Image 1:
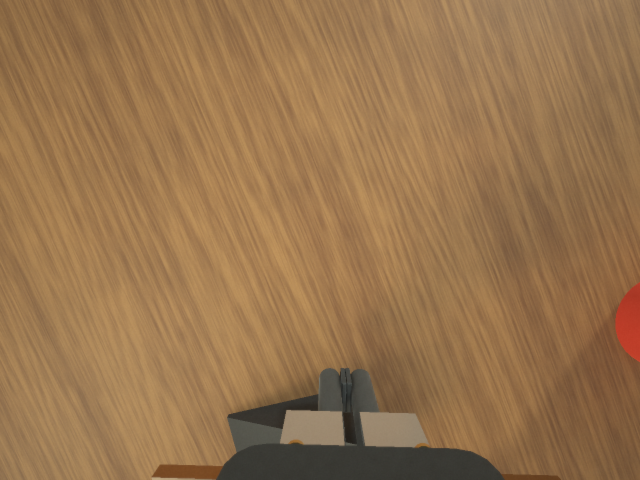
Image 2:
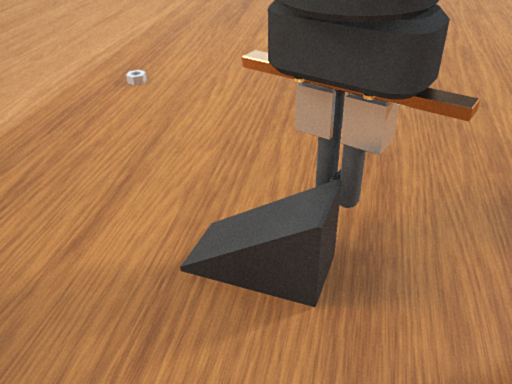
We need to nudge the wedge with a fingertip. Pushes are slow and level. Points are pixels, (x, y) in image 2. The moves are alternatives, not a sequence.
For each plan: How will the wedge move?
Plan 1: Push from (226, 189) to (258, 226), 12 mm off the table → It slides, and turns counterclockwise by about 15° (seen from above).
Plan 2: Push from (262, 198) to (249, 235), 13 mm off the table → It slides, and turns counterclockwise by about 25° (seen from above).
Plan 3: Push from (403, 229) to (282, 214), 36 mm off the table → It slides along with almost no turn.
